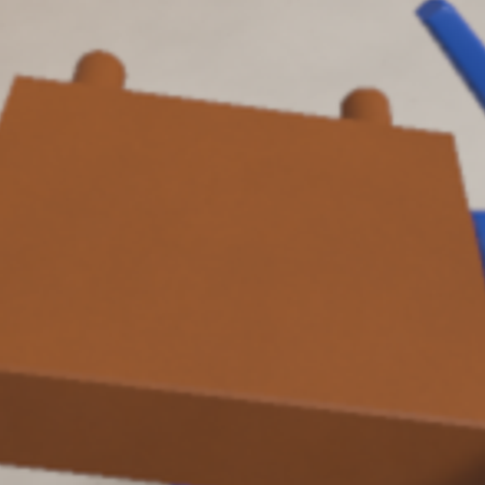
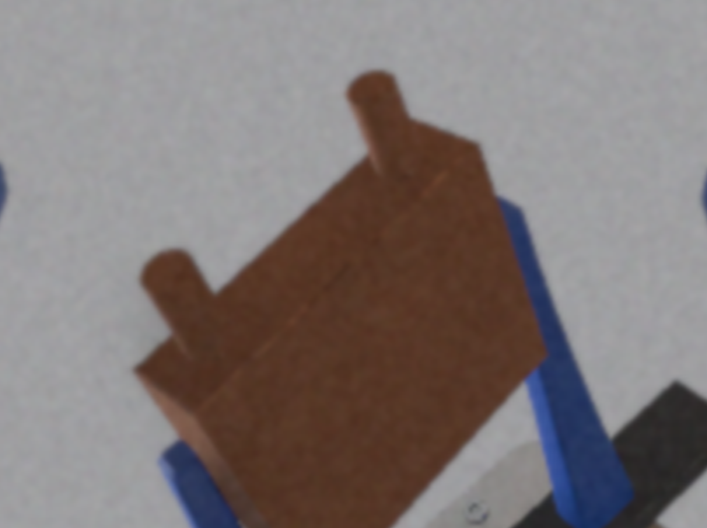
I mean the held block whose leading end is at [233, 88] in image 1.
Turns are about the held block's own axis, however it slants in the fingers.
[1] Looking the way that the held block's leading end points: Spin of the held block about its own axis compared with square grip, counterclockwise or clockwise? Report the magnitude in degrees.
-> clockwise, 7°
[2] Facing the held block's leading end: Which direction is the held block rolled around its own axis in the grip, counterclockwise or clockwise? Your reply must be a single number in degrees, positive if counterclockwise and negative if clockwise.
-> 7
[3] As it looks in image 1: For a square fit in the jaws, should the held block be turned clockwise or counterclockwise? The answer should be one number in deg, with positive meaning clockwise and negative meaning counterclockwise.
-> -7
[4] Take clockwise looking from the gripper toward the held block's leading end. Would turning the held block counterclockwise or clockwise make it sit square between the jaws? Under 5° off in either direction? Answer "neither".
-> counterclockwise
